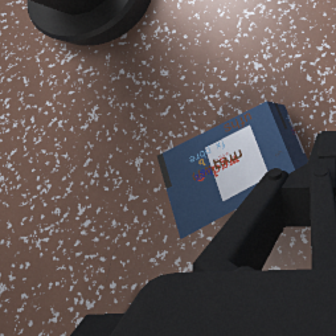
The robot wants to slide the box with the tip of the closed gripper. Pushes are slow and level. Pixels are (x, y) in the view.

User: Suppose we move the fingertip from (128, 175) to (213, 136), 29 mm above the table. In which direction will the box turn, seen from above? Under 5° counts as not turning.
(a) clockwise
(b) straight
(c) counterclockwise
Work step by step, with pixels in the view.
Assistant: In the view, it goes mostly right.
The center of mass is at (243, 158).
The push's line passes above the center of mass.
Pushing right, above the center of mass, turns it clockwise.
Answer: a
